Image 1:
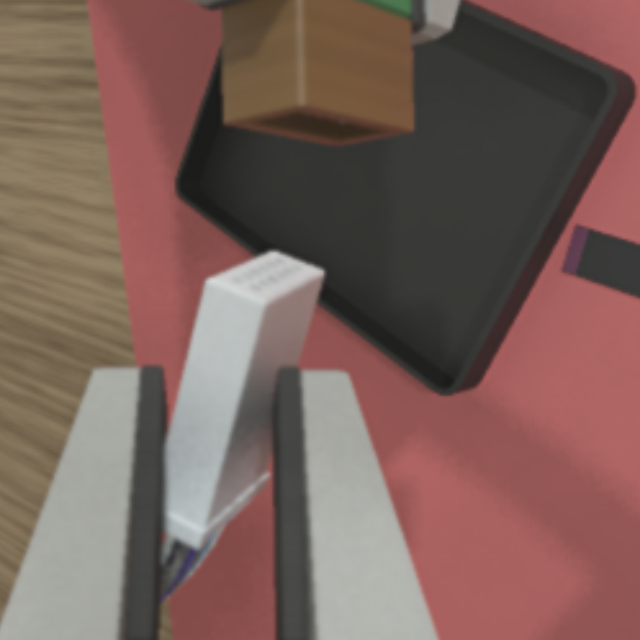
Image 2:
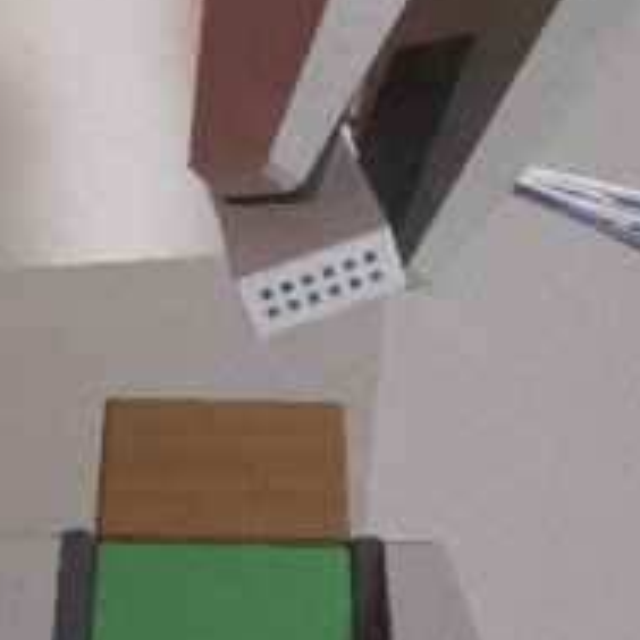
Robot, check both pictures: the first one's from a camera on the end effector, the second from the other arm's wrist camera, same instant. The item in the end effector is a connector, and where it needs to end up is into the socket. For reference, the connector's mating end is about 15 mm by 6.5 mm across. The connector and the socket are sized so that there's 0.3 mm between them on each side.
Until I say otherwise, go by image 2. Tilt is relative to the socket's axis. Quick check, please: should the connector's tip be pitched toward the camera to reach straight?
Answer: No
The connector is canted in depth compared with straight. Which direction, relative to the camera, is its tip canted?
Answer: Toward the camera
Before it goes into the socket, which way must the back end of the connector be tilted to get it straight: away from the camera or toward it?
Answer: The back end must be tilted 27° toward the camera.
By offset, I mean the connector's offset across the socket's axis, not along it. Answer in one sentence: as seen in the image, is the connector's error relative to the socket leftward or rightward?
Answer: Its error is rightward.
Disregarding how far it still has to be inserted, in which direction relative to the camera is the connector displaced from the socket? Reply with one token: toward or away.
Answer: away
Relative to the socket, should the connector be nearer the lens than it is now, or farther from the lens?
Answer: Nearer
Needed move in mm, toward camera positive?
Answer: 0.7 mm
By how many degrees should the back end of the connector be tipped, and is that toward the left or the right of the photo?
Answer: 7°, toward the right.
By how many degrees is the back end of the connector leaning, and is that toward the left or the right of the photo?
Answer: 7°, toward the left.
